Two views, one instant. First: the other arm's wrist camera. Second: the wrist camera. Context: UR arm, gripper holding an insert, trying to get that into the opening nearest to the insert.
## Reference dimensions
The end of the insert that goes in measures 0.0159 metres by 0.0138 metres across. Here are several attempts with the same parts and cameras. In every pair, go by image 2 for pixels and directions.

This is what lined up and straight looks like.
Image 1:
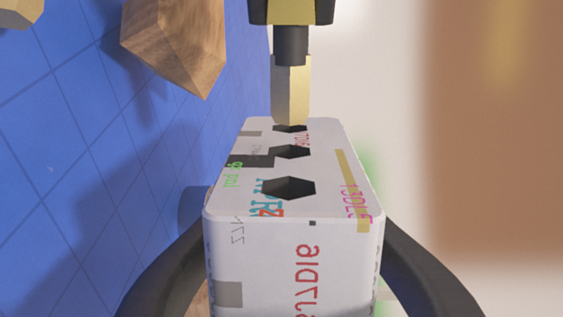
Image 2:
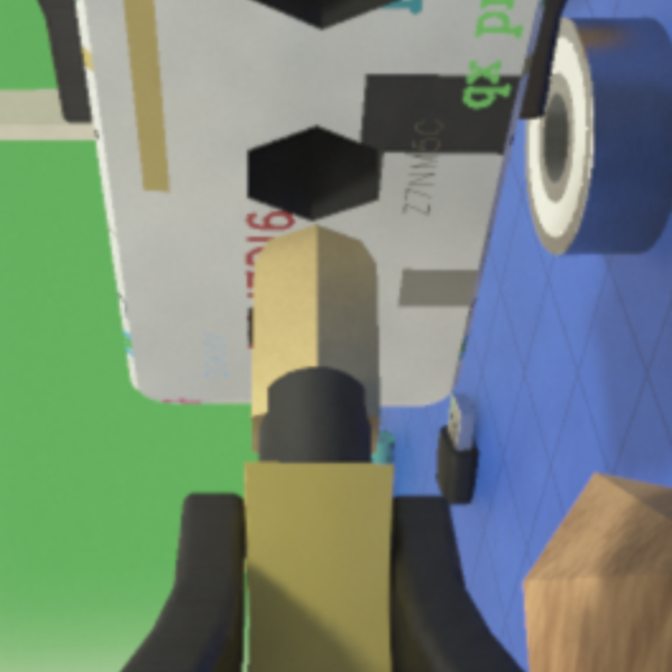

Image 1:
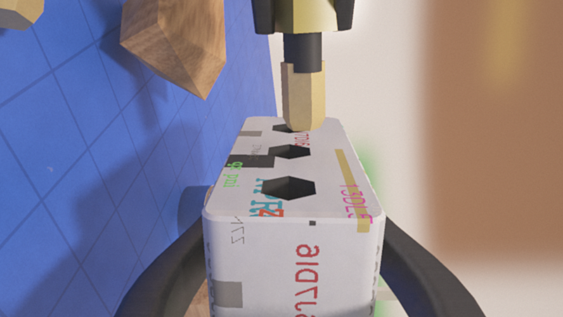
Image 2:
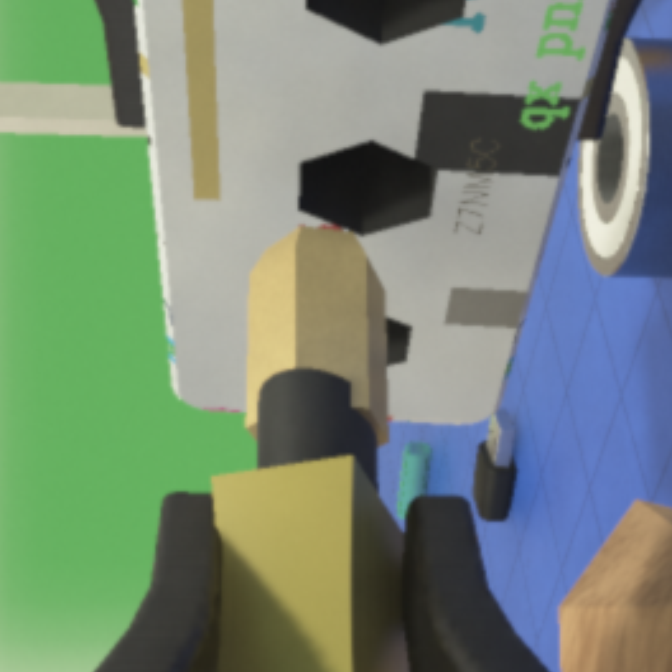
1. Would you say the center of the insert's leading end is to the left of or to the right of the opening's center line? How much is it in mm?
left, 5.4 mm

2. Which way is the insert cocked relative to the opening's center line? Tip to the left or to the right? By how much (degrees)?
left, 3°

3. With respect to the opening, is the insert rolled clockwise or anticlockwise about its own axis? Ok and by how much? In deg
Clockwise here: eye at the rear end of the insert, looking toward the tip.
anticlockwise, 20°

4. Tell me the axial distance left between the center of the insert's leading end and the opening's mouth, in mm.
9.2 mm
